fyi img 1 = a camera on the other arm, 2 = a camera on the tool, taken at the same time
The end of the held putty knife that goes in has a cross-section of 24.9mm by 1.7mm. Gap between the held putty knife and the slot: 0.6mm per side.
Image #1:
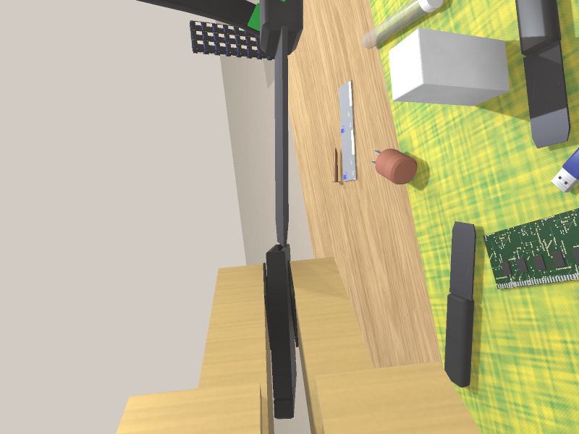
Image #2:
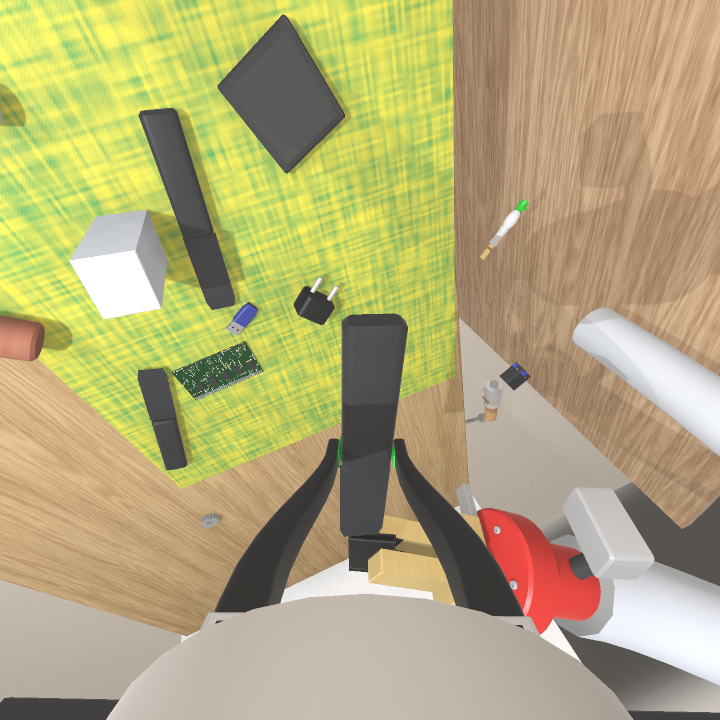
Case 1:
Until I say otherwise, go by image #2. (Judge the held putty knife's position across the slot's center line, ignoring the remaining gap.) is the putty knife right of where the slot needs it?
no
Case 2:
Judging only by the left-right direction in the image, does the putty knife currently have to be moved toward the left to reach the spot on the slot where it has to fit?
No
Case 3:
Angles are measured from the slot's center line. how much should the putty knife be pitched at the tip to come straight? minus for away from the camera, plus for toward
-2.8°
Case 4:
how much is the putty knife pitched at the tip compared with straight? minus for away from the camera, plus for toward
+2.8°
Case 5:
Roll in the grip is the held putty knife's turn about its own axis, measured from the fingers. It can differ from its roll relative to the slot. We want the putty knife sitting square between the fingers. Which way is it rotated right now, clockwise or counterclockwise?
Right now it's rotated counterclockwise, by 6.6°.
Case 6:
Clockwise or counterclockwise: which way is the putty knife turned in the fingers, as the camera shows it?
counterclockwise
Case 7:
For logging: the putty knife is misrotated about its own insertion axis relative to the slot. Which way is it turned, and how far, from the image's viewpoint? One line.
counterclockwise 10.1 degrees
